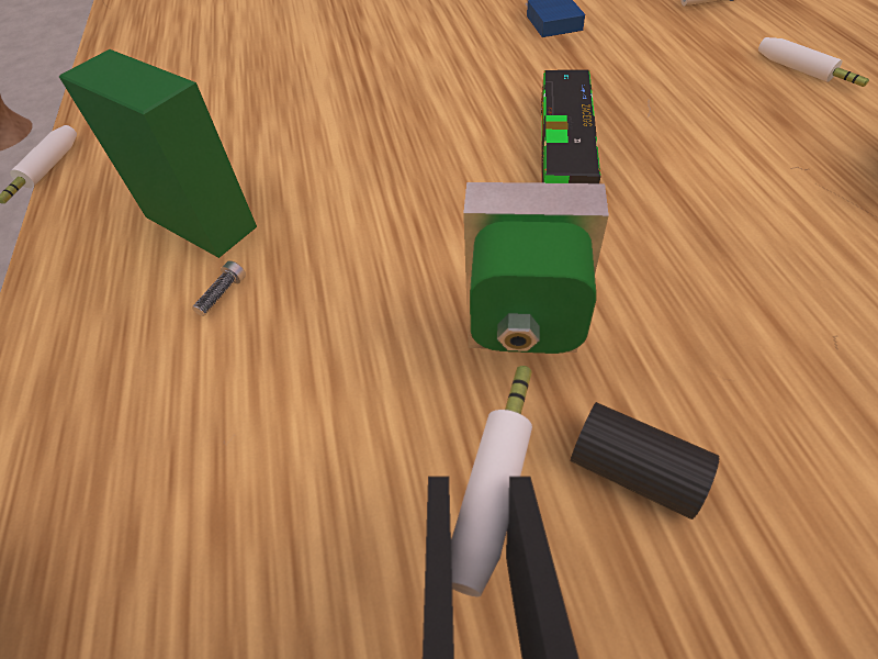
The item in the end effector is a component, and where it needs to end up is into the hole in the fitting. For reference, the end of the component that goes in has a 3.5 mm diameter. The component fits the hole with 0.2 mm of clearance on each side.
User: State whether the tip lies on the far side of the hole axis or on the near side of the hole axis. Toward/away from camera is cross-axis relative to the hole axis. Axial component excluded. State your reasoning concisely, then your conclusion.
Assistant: Tip at [524, 368], hole at [518, 341]
Gap along the axis ≈ 8.4 mm
Pushed straight in, it lands at [524, 338]
Its miss has a component of 2.7 px to the near side
Scale that way ≈ 2.55 px/mm
Offset = 2.7 / 2.55 = 1.1 mm
So: near side
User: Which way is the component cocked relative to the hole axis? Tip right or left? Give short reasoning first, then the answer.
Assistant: Tip at [524, 368]
30 mm back along its center line: [490, 493]
If it were straight, that would be at [523, 500]
The difference has a component of 33.2 px left
At about 5.27 px/mm, that's 33.2 / 5.27 = 6.3 mm
Its rear end leans asin(6.3 / 30) = 12° that way, so its tip points right
So: right
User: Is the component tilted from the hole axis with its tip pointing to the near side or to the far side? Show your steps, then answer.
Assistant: If it were straight, the component would be seen about 57° from end-on
It's seen about 55° from end-on
Its rear end leans 57 - 55 = 2° to the near side, so its tip points to the far side
So: far side
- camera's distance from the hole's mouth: 13.3 cm
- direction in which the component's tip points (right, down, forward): [0.31, -0.75, 0.58]
